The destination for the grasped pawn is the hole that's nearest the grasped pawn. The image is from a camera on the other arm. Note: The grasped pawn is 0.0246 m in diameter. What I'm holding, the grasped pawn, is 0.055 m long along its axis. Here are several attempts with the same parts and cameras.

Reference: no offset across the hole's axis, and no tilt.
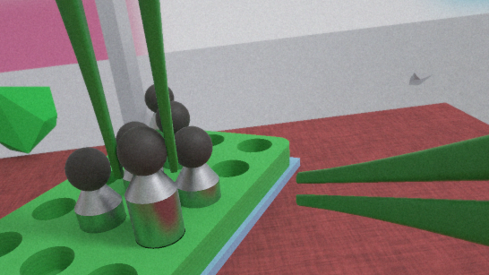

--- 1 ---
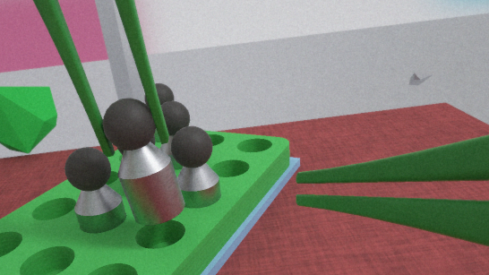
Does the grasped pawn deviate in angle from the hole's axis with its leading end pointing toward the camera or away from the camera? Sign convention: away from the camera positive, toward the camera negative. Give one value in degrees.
-2.8

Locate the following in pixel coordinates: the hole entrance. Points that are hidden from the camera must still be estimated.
[160, 233]

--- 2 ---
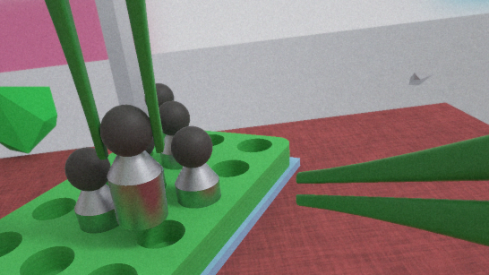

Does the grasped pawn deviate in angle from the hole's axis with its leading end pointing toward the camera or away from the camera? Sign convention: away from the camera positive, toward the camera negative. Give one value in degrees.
2.9

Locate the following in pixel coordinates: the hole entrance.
[160, 233]

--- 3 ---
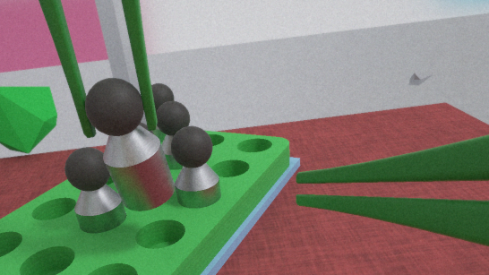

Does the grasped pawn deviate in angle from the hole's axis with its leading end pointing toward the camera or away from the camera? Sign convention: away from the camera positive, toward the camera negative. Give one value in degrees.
9.0

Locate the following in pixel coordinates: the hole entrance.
[160, 233]

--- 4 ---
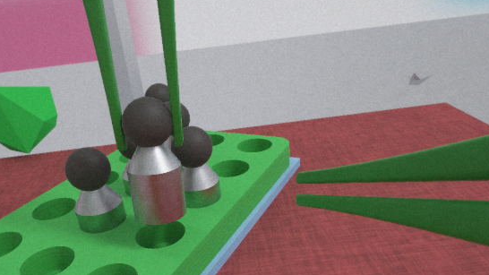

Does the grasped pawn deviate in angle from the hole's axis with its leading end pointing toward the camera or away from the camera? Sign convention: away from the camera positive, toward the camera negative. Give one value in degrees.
-6.0

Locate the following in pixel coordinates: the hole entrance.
[160, 233]

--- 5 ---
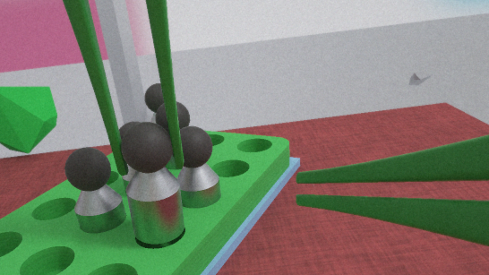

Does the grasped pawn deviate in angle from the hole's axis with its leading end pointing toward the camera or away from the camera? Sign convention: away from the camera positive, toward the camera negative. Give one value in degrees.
4.2

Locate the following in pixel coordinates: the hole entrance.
[160, 233]

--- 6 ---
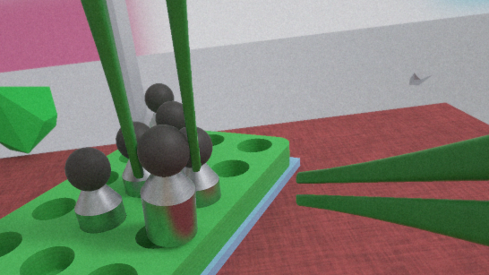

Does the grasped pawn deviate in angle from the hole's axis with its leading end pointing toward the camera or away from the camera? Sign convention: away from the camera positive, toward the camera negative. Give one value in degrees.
7.7

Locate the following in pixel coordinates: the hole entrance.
[160, 233]

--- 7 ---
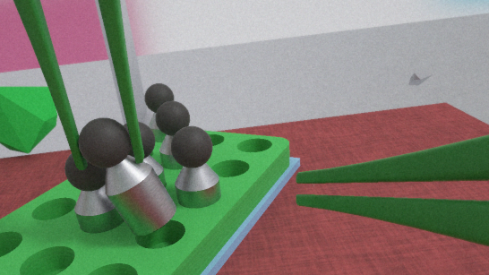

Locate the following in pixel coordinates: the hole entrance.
[160, 233]
